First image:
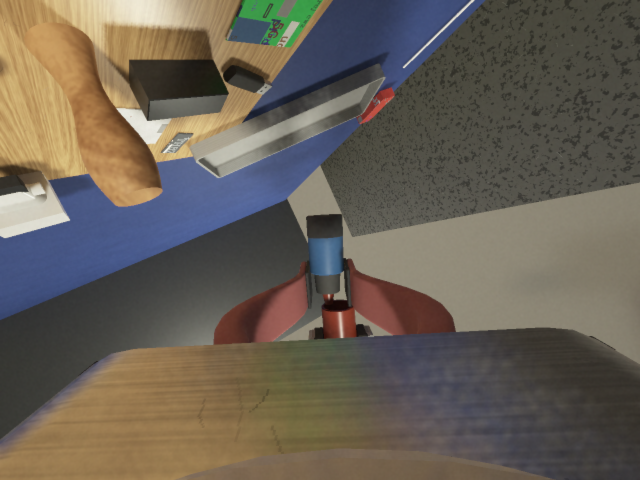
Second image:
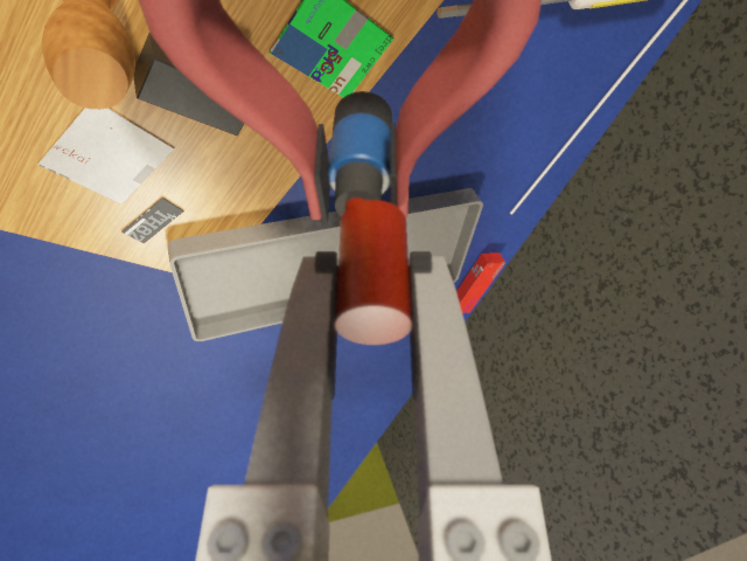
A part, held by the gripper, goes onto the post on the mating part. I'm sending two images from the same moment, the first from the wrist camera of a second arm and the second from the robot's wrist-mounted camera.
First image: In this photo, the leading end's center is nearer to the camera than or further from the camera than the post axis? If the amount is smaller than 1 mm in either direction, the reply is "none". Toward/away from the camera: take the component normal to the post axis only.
Nearer
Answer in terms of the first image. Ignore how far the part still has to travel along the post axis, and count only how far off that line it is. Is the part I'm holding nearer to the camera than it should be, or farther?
It's nearer than it should be.
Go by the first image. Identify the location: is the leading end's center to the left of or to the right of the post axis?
Right
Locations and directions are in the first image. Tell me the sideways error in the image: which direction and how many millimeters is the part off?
Right, 5 mm
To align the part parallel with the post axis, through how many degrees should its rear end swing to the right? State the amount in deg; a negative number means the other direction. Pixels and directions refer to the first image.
-2
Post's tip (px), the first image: (328,303)
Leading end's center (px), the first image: (337,305)
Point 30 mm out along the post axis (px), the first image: (331,357)
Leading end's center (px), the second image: (373,222)
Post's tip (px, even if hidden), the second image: (356,226)
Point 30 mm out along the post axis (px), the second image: (350,325)
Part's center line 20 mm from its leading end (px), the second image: (373,286)
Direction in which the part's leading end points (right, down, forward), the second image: [0.00, -0.82, 0.58]
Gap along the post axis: 0 mm
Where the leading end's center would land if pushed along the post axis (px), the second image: (373,221)
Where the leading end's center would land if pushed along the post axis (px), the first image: (337,304)
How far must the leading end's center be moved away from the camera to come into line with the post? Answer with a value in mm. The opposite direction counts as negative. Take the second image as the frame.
+2
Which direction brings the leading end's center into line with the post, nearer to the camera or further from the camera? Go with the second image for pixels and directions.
Further
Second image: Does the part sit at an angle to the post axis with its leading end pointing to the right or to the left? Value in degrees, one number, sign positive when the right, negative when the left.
-2
